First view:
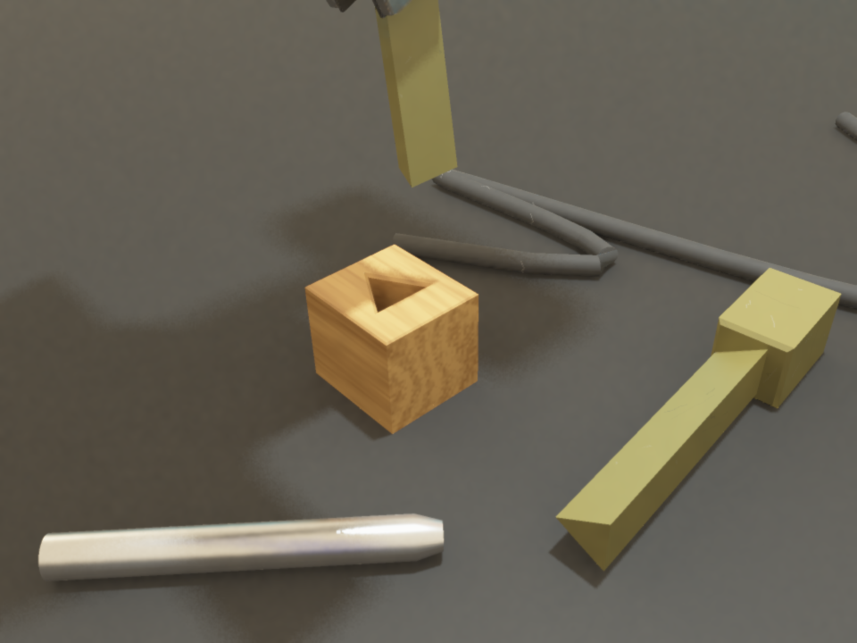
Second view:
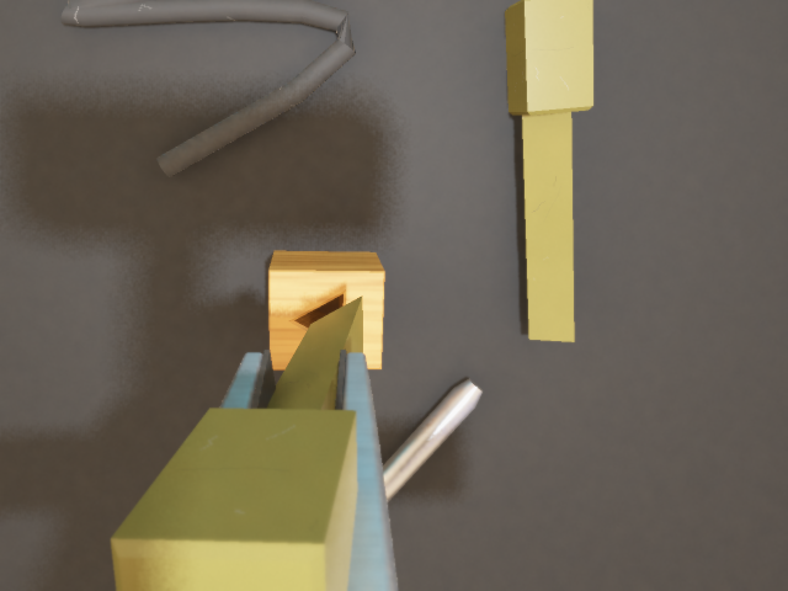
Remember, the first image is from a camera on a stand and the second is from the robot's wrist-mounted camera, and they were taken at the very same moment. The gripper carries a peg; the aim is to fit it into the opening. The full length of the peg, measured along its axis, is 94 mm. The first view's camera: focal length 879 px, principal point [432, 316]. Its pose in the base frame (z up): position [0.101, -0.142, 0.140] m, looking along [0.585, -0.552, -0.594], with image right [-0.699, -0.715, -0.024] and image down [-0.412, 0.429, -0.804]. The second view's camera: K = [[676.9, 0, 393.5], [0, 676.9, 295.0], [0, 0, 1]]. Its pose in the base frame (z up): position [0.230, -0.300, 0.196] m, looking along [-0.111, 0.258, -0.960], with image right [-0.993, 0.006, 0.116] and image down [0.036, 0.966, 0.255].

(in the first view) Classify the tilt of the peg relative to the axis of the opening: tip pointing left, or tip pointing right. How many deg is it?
5 degrees right
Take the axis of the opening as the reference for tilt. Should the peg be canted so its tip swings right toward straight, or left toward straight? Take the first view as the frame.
Left
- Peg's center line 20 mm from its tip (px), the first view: [409, 79]
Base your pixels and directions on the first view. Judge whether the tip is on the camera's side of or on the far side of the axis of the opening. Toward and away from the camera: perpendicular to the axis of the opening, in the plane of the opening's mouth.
Far side
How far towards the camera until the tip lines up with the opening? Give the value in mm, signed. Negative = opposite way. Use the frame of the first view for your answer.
2.2
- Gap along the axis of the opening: 27.7 mm
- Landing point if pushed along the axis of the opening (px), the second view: [340, 292]
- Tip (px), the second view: [345, 324]
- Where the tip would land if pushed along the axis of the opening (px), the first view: [426, 282]
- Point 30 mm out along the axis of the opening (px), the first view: [383, 170]
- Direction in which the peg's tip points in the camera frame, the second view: [0.04, -0.24, 0.97]
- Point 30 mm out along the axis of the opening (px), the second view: [329, 361]
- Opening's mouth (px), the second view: [326, 321]
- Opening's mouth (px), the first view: [390, 289]
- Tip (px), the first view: [422, 173]
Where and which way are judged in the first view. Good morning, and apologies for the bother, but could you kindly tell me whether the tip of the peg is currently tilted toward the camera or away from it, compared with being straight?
Toward
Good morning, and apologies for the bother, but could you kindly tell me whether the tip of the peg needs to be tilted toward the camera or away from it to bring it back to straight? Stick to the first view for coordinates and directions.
Away
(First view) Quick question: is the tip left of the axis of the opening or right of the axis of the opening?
Right
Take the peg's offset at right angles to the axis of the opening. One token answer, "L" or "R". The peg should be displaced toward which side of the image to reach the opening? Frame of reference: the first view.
L
